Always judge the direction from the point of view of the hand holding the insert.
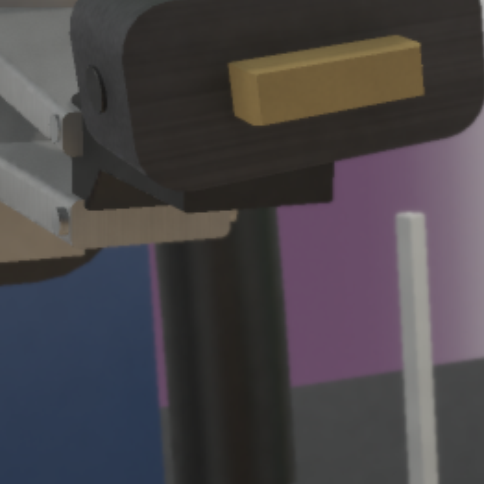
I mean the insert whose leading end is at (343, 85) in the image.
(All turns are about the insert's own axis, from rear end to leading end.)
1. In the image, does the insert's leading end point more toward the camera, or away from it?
toward

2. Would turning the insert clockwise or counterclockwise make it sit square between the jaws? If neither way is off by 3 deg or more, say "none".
counterclockwise

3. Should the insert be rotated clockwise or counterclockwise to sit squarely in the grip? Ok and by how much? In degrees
counterclockwise, 8 deg
